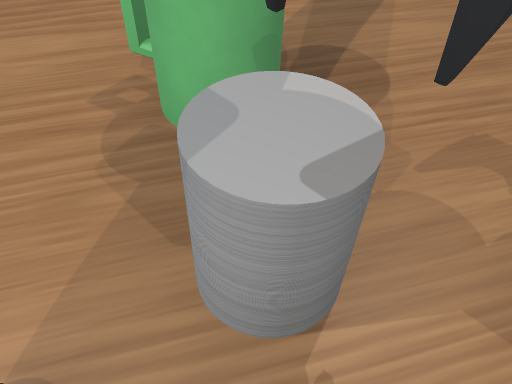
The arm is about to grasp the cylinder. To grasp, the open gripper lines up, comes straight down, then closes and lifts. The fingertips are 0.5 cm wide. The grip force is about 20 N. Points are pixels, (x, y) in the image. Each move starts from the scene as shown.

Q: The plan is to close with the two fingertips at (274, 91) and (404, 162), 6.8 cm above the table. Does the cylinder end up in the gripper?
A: No

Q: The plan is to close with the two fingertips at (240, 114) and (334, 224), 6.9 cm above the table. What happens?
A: A finger hits the cylinder on the way in.
